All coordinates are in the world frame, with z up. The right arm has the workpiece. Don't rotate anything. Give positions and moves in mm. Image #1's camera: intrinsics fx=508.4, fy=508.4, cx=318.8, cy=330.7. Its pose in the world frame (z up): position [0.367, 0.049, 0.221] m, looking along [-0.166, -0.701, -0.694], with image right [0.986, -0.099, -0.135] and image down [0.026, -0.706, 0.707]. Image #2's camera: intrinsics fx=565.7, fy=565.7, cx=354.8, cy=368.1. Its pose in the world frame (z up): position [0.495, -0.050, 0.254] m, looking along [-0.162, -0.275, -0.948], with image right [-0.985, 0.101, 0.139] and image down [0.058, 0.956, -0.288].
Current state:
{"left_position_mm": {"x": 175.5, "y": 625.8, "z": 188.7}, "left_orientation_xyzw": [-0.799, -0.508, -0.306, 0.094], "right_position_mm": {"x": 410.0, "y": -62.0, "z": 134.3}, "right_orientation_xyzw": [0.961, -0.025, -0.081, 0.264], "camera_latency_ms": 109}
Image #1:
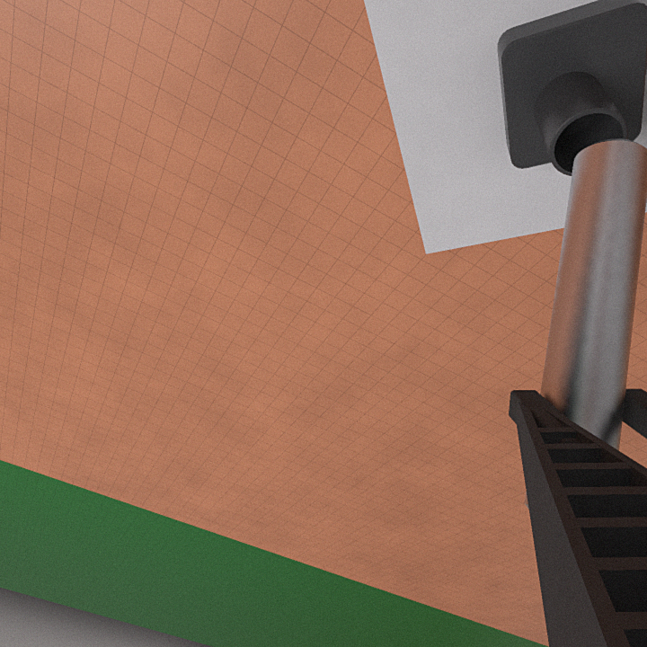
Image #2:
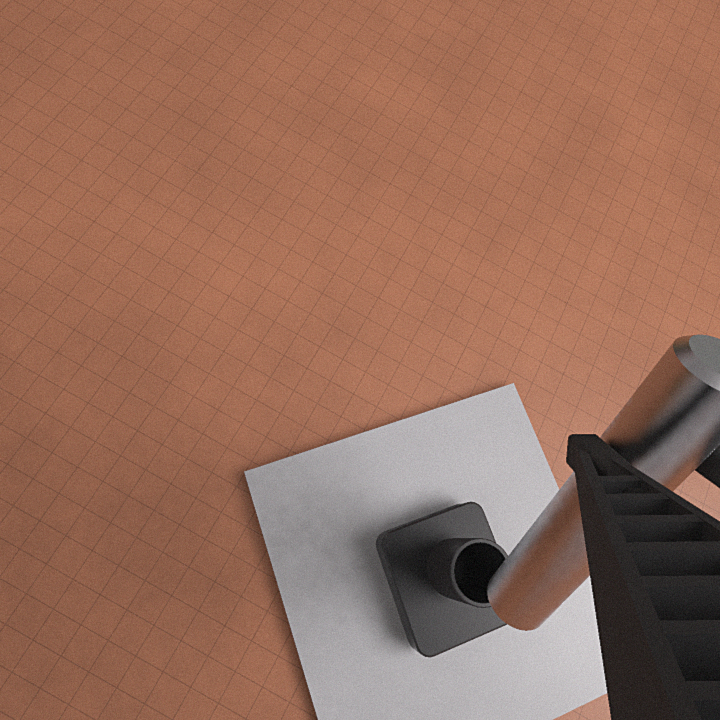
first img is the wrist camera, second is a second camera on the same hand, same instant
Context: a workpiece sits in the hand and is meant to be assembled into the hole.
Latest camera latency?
109 ms

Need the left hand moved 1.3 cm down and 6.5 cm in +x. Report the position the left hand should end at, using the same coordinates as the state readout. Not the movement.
{"x": 240.5, "y": 625.8, "z": 175.7}
